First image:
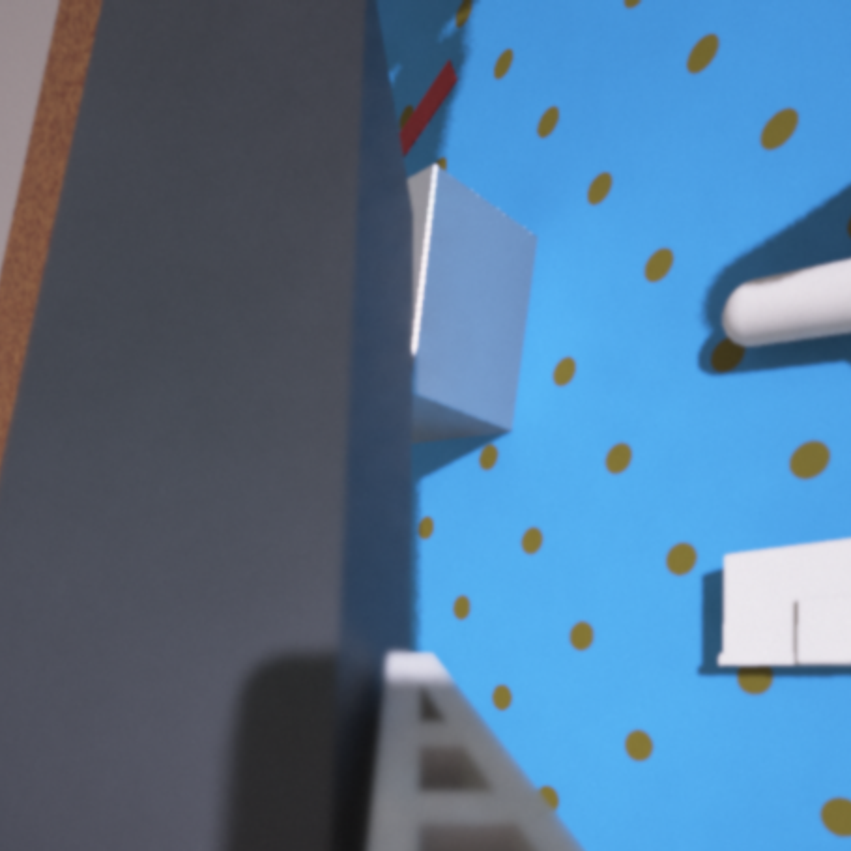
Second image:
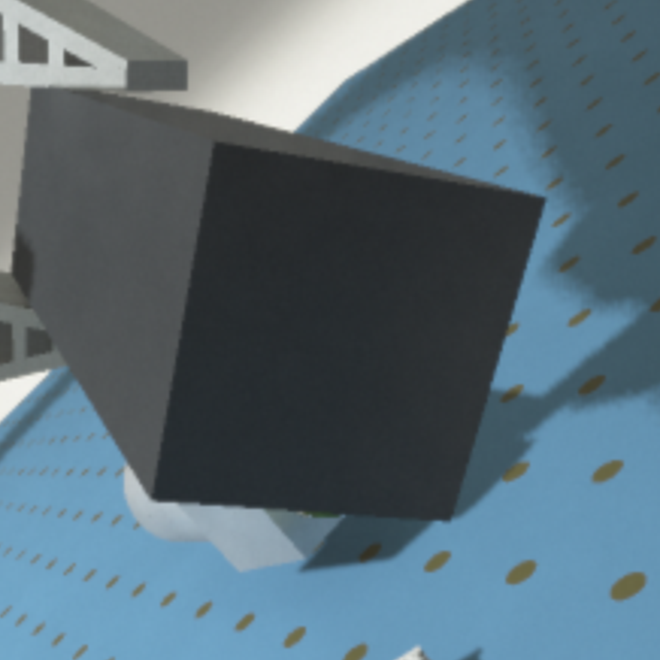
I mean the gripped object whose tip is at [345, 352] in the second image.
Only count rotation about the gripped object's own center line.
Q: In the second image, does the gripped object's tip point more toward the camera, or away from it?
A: toward
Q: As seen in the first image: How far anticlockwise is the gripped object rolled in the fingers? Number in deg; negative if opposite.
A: 8
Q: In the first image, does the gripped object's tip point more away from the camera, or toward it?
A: away
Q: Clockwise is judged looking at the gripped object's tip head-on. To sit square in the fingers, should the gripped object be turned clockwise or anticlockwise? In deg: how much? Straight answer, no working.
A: anticlockwise, 8°
